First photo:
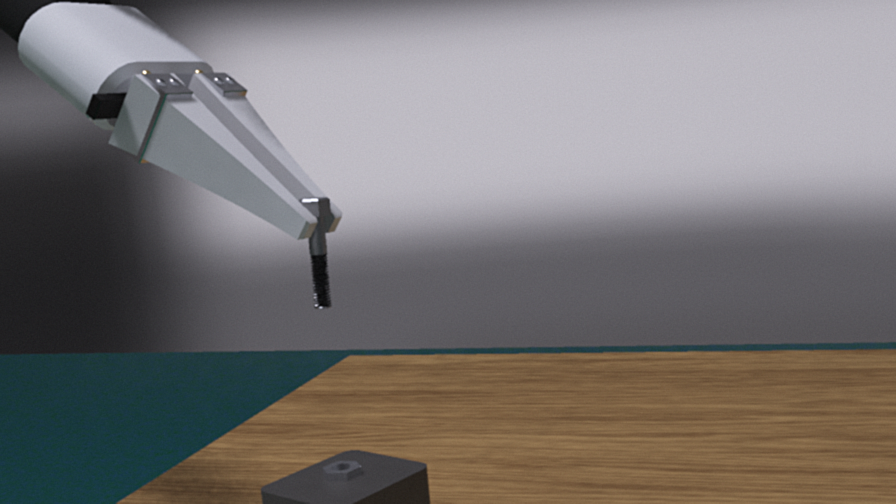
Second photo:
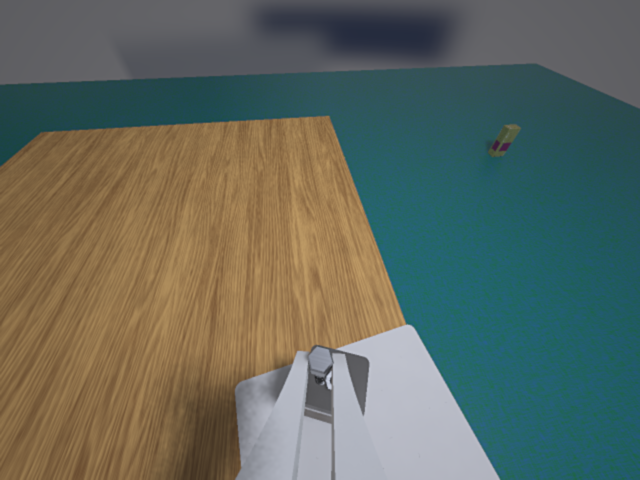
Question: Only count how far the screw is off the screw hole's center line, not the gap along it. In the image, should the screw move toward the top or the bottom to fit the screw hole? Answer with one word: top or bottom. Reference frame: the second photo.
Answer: top

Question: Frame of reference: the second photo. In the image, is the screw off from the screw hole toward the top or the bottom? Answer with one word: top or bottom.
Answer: bottom

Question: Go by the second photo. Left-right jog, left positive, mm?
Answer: -13.3 mm

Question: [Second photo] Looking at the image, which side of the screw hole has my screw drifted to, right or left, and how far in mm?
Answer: Left, 13.3 mm

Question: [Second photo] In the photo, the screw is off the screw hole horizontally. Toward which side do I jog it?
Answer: The right side
